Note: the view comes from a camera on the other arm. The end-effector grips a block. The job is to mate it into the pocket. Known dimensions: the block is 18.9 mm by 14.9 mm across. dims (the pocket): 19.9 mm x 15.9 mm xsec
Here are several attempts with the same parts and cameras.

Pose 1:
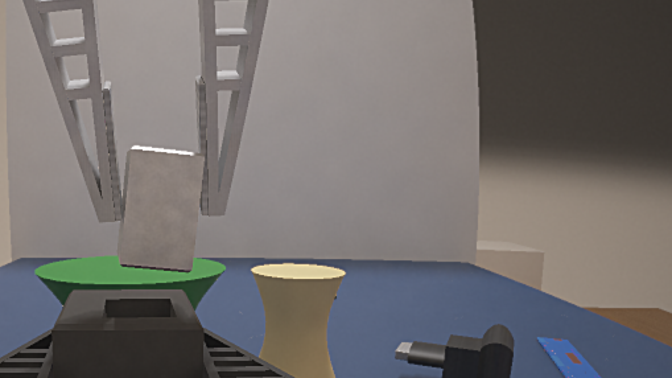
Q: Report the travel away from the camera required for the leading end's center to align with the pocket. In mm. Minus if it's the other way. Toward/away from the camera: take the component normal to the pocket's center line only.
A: 3.7
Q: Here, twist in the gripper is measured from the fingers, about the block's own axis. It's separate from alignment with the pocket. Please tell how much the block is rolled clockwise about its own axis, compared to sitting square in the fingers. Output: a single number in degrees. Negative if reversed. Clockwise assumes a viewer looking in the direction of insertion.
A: -6
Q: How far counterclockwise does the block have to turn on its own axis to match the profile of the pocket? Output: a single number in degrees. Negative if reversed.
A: -3
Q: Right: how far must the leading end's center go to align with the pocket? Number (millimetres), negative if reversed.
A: -2.9
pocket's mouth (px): (138, 307)

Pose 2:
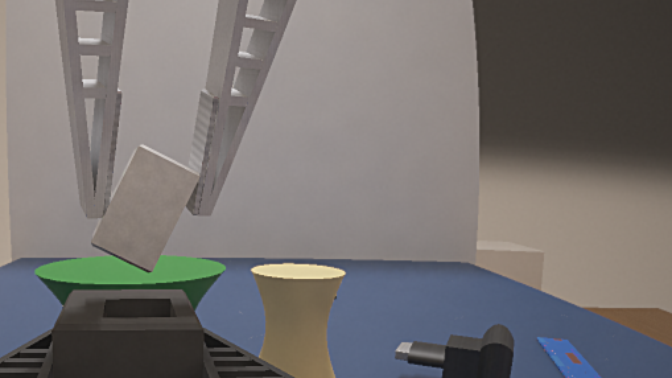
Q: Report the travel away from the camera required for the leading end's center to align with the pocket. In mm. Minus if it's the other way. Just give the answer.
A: -4.9
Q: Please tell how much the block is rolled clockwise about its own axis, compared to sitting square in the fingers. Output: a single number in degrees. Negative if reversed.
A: 17
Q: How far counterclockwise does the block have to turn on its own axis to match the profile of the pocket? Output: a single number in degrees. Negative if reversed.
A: -2
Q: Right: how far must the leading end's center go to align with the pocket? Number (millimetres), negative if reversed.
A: 4.5
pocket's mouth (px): (138, 307)

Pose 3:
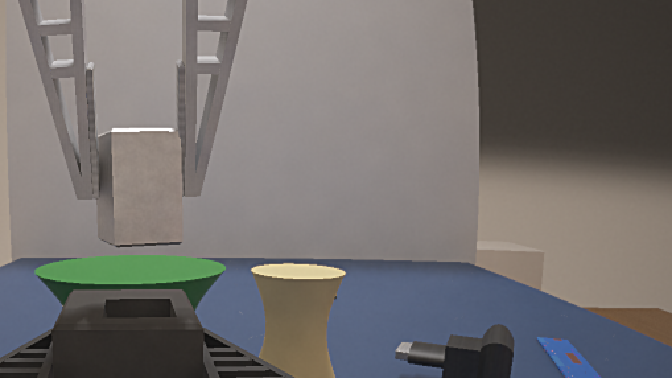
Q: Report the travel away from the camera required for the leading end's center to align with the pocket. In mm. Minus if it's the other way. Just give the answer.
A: 0.1
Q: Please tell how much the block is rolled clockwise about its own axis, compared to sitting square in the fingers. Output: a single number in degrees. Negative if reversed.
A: -14
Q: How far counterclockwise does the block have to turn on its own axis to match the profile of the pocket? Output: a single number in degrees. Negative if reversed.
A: -13
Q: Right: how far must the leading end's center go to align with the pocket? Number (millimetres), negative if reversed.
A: 0.1
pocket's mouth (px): (138, 307)

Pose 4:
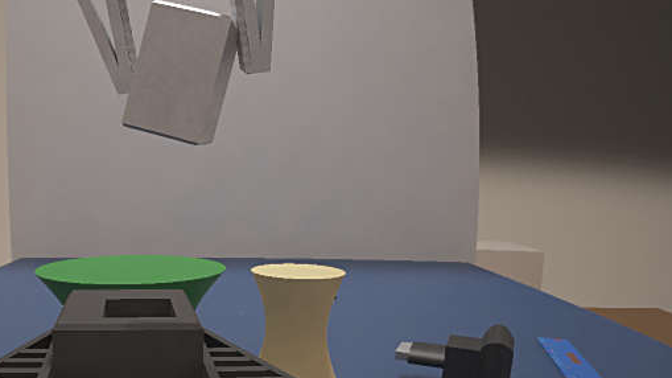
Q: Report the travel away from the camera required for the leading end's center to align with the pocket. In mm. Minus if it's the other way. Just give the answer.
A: 14.5
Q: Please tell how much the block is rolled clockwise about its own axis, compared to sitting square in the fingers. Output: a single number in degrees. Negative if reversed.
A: 13
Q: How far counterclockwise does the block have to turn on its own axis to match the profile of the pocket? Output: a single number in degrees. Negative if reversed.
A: 15
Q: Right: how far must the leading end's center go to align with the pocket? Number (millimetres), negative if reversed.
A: -6.5
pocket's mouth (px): (138, 307)
